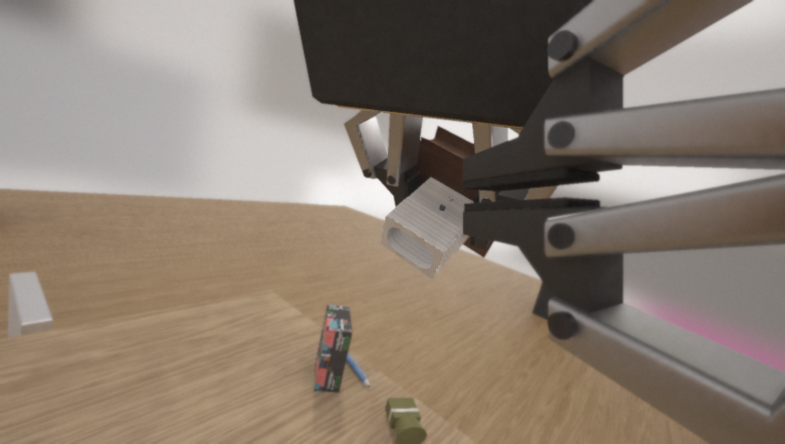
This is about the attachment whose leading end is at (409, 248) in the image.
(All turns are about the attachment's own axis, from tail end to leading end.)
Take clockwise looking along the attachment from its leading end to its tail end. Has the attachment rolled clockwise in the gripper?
yes

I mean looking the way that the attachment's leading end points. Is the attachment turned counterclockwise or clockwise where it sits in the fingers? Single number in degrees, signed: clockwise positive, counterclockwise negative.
-18

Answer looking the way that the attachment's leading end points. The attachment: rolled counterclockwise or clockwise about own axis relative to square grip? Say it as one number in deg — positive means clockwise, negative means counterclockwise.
-18

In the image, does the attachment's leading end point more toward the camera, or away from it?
toward

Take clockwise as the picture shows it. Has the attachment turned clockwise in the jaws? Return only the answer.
yes
